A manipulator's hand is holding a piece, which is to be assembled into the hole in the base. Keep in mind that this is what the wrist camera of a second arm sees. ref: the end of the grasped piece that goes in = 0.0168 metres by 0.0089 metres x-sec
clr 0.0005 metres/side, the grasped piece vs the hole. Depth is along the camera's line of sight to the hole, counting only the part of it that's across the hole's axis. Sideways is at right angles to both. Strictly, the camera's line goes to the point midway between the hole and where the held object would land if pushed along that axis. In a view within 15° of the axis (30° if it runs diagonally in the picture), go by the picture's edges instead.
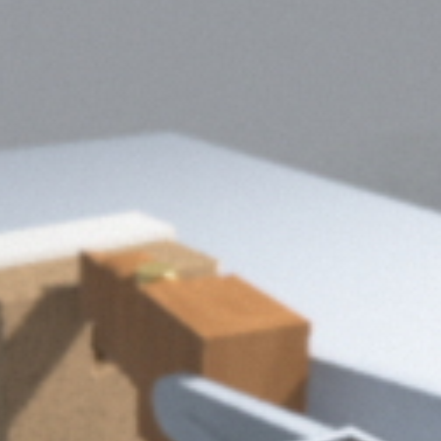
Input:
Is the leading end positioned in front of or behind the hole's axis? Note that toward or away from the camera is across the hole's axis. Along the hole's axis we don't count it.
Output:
in front
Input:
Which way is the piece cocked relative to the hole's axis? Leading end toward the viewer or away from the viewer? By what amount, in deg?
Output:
away, 6°
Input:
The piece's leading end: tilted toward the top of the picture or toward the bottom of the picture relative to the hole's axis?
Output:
up
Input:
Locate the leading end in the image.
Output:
(94,279)
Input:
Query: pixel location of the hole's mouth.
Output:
(110,338)
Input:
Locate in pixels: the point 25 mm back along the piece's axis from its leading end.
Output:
(134,312)
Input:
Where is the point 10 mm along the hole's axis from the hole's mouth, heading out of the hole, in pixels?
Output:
(130,350)
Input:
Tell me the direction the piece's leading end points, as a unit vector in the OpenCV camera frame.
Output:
[-0.29, -0.36, 0.89]
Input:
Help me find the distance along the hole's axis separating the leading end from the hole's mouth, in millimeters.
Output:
0.9 mm
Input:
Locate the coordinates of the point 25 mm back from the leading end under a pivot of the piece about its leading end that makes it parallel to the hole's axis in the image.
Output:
(148,308)
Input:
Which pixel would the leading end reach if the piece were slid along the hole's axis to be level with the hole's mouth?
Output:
(93,278)
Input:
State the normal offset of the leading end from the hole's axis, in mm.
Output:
17.2 mm
